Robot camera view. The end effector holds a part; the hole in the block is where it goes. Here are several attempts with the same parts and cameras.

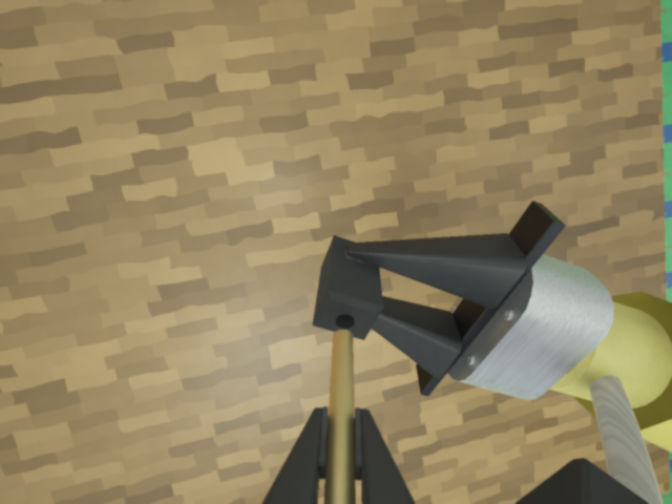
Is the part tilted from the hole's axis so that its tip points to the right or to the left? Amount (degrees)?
left, 1 deg
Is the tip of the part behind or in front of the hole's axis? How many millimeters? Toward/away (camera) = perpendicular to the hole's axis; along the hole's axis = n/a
in front, 2.4 mm
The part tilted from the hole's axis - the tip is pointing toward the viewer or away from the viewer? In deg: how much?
0 deg
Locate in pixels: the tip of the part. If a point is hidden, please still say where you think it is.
[342, 336]
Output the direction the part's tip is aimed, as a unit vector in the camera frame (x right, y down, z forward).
[0.03, -0.54, 0.84]

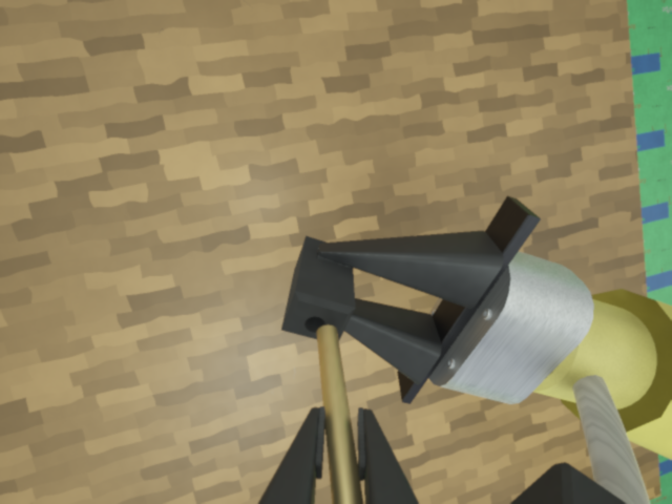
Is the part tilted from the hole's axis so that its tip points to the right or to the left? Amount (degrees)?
left, 8 deg
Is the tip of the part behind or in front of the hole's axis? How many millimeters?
in front, 0.4 mm
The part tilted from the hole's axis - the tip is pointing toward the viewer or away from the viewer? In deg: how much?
toward, 6 deg
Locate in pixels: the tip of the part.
[326, 332]
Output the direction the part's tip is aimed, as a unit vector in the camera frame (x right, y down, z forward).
[-0.12, -0.60, 0.79]

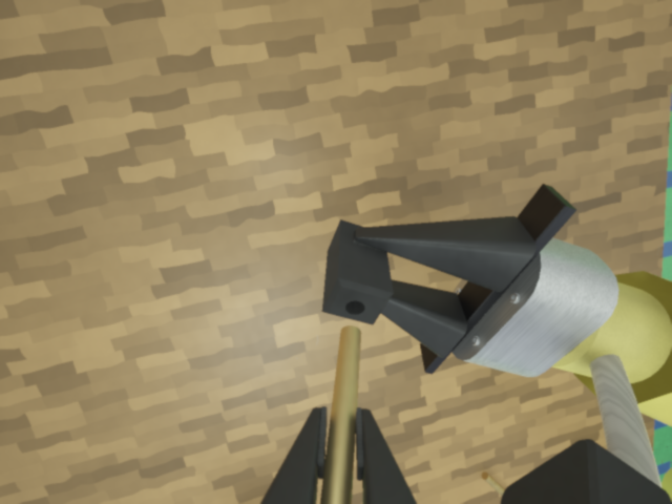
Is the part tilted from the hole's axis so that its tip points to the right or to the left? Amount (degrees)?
right, 4 deg
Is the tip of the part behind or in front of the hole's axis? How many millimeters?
in front, 2.2 mm
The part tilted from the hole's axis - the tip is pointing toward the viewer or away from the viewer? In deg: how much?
0 deg
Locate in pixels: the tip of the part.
[351, 332]
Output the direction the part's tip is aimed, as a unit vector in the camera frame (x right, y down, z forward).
[0.11, -0.60, 0.79]

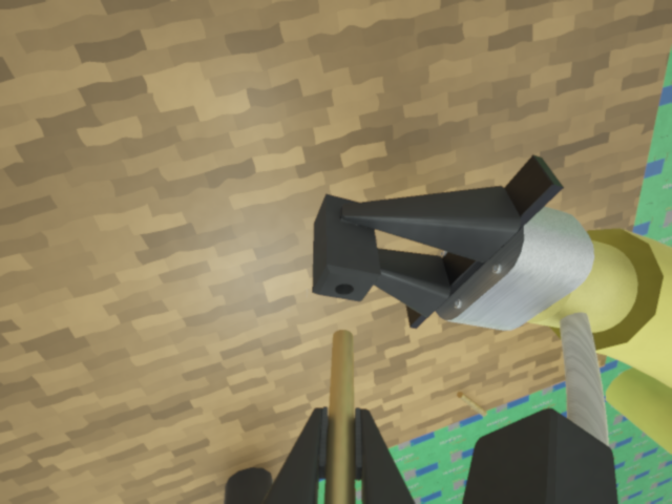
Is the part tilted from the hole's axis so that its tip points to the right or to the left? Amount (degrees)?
right, 3 deg
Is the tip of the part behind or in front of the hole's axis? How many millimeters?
in front, 1.0 mm
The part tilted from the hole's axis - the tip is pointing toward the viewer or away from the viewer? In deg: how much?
away, 17 deg
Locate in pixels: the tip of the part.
[342, 336]
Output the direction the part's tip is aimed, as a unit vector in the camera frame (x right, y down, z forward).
[0.03, -0.54, 0.84]

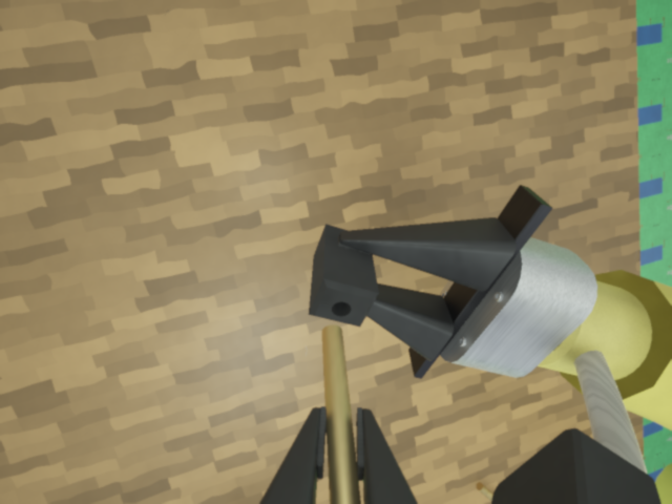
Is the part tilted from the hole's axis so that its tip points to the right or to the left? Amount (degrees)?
left, 4 deg
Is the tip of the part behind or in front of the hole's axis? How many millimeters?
in front, 2.3 mm
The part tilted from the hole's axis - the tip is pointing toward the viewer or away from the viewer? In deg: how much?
toward, 3 deg
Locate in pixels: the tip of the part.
[332, 331]
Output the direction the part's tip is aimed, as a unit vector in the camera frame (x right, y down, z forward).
[-0.07, -0.61, 0.79]

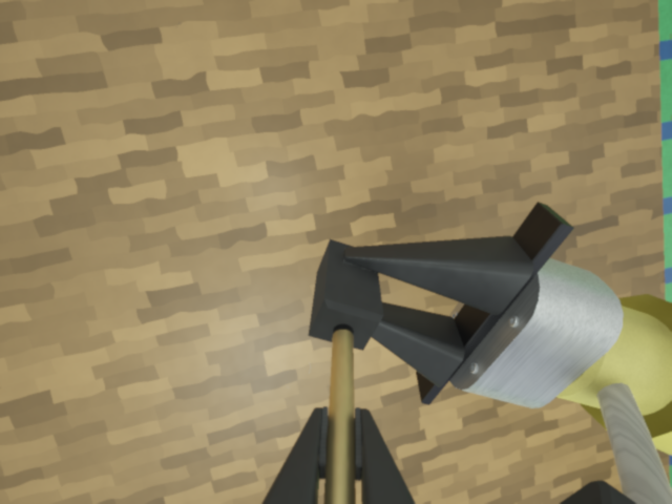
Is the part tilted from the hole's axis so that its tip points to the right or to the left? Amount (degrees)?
0 deg
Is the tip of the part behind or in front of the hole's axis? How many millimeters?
0.0 mm
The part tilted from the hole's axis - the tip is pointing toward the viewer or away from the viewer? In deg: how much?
0 deg
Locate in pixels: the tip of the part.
[342, 336]
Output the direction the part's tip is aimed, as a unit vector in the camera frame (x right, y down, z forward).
[0.03, -0.54, 0.84]

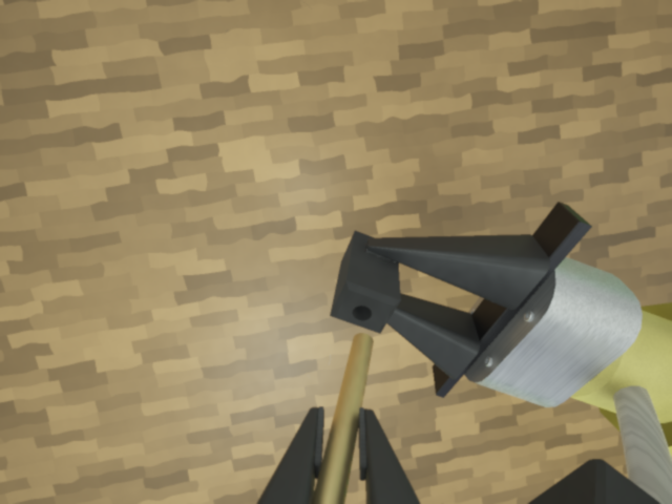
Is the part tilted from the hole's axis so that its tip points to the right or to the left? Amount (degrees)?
right, 6 deg
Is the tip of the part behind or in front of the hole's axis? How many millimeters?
behind, 0.3 mm
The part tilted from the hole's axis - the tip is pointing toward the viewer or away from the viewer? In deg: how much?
away, 1 deg
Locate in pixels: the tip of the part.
[363, 340]
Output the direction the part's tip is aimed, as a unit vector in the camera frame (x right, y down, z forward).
[0.22, -0.50, 0.84]
